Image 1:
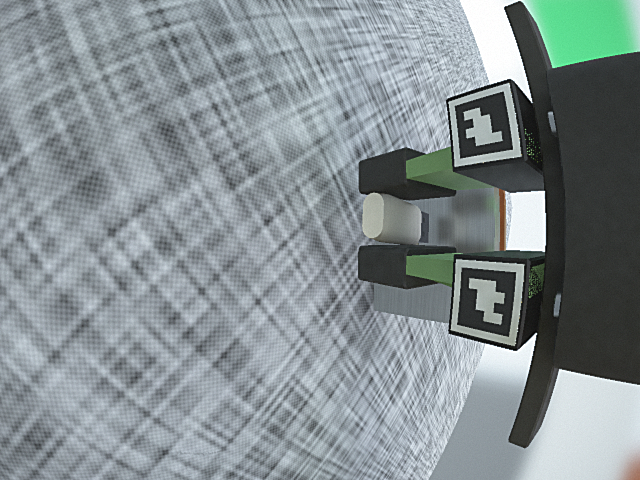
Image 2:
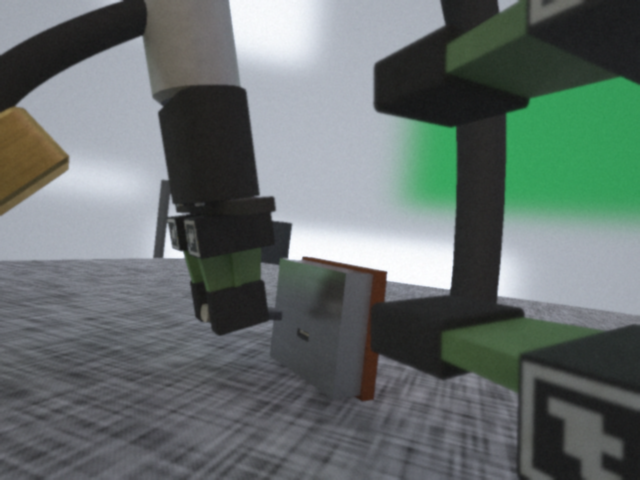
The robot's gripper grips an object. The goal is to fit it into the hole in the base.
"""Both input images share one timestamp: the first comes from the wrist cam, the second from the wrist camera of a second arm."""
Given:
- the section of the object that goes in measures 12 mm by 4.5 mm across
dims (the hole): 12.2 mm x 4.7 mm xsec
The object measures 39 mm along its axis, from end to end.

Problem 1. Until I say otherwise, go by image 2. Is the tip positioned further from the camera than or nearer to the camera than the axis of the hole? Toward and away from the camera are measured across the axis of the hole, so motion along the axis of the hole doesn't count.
Further
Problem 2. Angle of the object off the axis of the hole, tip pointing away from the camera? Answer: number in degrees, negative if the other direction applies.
-4
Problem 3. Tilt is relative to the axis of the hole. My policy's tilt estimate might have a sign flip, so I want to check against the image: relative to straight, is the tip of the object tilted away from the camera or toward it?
The tip is tilted toward the camera.
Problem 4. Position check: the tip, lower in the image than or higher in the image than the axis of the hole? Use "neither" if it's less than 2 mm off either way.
Higher
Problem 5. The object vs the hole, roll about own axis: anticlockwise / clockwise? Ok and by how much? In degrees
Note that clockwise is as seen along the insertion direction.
0°
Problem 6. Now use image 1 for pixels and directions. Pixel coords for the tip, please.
(424, 228)
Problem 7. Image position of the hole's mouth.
(414, 249)
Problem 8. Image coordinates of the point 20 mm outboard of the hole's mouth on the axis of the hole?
(393, 251)
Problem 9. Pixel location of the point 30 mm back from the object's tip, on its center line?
(387, 219)
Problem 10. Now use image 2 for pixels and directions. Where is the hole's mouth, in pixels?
(302, 334)
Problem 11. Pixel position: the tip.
(278, 313)
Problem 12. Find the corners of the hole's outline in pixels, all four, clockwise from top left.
(297, 327), (309, 333), (308, 342), (296, 336)
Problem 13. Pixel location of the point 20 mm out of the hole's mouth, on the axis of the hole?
(268, 336)
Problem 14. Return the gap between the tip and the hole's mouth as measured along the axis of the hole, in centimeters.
1.10 cm
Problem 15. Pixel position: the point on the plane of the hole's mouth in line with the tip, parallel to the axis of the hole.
(296, 313)
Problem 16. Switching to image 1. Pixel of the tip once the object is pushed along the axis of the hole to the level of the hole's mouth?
(433, 229)
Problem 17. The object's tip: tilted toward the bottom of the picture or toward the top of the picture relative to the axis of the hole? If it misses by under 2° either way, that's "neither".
Down
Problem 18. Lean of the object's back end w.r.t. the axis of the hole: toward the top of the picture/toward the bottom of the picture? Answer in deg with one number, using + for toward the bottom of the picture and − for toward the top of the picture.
-4
